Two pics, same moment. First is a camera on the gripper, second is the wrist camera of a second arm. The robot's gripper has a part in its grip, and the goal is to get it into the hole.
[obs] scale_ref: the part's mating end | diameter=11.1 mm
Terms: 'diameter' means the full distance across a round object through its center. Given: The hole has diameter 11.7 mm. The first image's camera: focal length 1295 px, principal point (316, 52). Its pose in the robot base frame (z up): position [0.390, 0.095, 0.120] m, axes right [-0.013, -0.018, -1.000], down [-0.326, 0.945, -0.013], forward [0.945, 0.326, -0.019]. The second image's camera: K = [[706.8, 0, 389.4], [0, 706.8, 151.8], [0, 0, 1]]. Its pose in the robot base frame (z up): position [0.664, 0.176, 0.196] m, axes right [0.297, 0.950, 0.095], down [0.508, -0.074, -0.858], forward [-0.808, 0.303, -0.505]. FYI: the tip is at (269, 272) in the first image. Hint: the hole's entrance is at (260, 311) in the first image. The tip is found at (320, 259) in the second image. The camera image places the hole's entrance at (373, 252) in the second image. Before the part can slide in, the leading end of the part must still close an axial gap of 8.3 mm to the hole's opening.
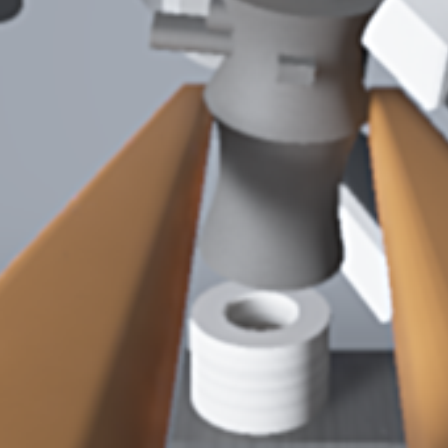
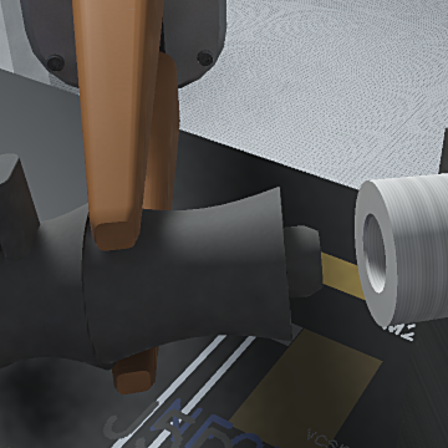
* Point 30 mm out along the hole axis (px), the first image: (261, 145)
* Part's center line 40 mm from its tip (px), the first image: (294, 55)
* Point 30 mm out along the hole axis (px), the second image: (177, 276)
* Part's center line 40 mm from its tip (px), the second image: (53, 287)
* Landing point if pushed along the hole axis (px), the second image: (370, 253)
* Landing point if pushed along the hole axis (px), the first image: (269, 317)
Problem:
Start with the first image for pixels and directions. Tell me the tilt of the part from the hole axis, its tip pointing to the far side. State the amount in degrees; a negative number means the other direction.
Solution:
7.5
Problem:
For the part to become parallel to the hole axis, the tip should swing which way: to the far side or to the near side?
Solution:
Near side
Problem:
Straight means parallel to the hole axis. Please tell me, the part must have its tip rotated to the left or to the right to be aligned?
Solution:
To the right.
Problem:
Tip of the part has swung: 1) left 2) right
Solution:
1
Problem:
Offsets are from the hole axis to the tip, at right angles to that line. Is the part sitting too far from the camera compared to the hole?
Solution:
No
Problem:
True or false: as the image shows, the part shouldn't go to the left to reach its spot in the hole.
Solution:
False
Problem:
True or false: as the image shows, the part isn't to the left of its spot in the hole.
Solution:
True
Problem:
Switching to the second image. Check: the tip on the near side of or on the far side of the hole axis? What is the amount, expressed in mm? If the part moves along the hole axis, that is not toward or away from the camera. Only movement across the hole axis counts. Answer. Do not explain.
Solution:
Far side, 2.3 mm
